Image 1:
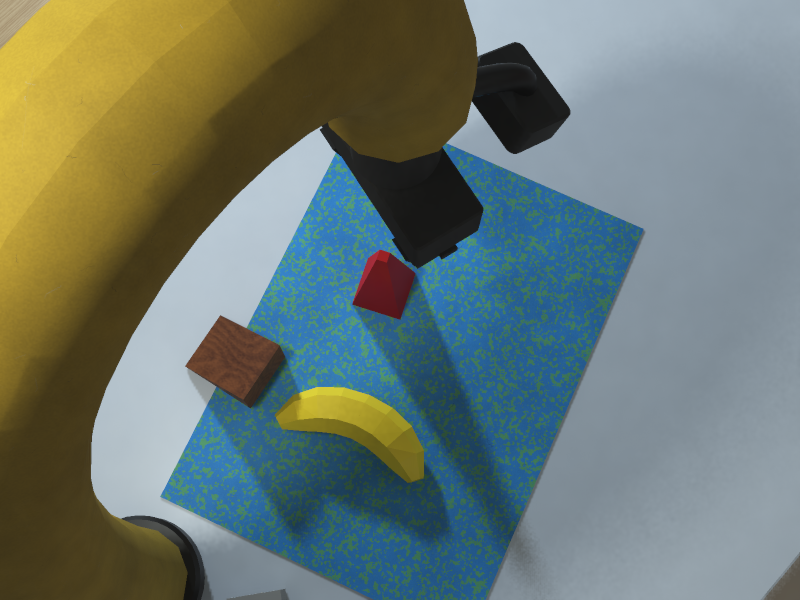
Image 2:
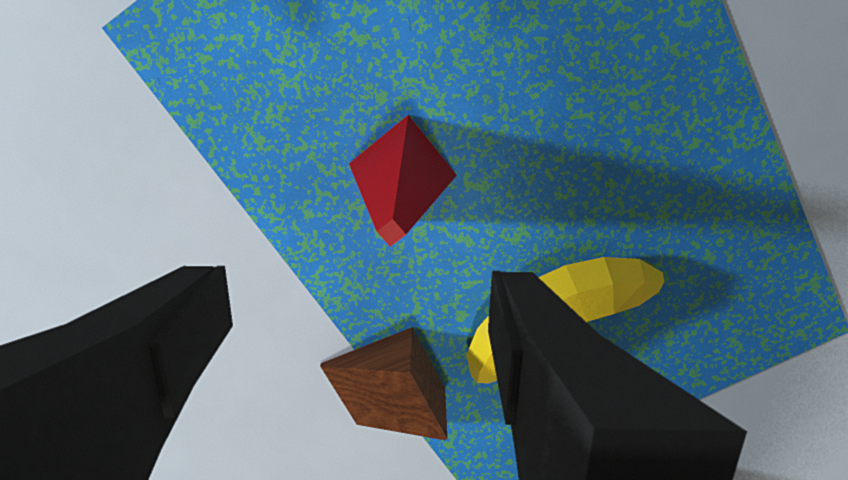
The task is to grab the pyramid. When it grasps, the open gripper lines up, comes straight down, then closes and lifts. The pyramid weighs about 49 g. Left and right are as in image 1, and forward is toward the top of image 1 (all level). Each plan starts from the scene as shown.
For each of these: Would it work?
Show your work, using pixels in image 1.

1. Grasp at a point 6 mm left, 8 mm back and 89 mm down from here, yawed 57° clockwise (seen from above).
Open fingertips: [367, 300] and [403, 228]
Their height above the table: 69 mm
Way in: clear.
The fingers overlap it by 20 mm from their tips.
Width at the pads: 15 mm
Once gripped, the pads press on it about 10° from head-on.
Weight: about 49 g
Center of mass: [383, 279], 0 mm horizontally from the middle of where it's gripped
The pads can hold that.
Answer: Yes

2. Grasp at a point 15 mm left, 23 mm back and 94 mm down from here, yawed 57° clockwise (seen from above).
Open fingertips: [354, 322] and [390, 249]
Their height above the table: 64 mm
Way in: clear.
The fingers overlap it by 25 mm from their tips.
Width at the pads: 18 mm
Once gripped, the pads press on it about 10° from head-on.
Weight: about 49 g
Center of mass: [383, 279], 1 mm horizontally from the middle of where it's gripped
The pads can hold that.
Answer: Yes

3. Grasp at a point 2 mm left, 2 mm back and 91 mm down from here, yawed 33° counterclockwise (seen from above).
Open fingertips: [354, 240] and [429, 274]
Their height above the table: 67 mm
Way in: clear.
The fingers overlap it by 22 mm from their tips.
Width at the pads: 15 mm
Once gripped, the pads press on it about 10° from head-on.
Weight: about 49 g
Center of mass: [383, 279], 4 mm horizontally from the middle of where it's gripped
The pads can hold that.
Answer: Yes

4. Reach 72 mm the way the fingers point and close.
Open fingertips: [371, 212] and [417, 281]
Their height above the table: 86 mm
Way in: clear.
The fingers overlap it by 3 mm from their tips.
They meet a corner or a slope.
That's too steep for friction to hold.
Answer: No

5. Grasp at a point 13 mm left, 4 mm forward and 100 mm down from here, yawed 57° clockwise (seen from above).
Open fingertips: [358, 288] and [393, 216]
Their height above the table: 58 mm
Way in: clear.
The fingers overlap it by 31 mm from their tips.
Width at the pads: 18 mm
Once gripped, the pads press on it about 10° from head-on.
Weight: about 49 g
Center of mass: [383, 279], 6 mm horizontally from the middle of where it's gripped
The pads can hold that.
Answer: Yes

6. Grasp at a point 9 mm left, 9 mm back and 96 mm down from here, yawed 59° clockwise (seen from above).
Open fingertips: [362, 304] and [401, 233]
Their height above the table: 61 mm
Way in: clear.
The fingers overlap it by 27 mm from their tips.
Width at the pads: 18 mm
Once gripped, the pads press on it about 10° from head-on.
Weight: about 49 g
Center of mass: [383, 279], 0 mm horizontally from the middle of where it's gripped
The pads can hold that.
Answer: Yes

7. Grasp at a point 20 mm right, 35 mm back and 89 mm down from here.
Open fingertips: [400, 267] and [445, 336]
Their height above the table: 68 mm
Way in: a finger hits the pyramid at [388, 257].
Answer: No

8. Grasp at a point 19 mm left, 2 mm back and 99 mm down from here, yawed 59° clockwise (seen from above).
Open fingertips: [349, 295] and [387, 224]
Their height above the table: 59 mm
Way in: clear.
The fingers overlap it by 27 mm from their tips.
Width at the pads: 18 mm
Once gripped, the pads press on it about 10° from head-on.
Weight: about 49 g
Center of mass: [383, 279], 7 mm horizontally from the middle of where it's gripped
The pads can hold that.
Answer: Yes
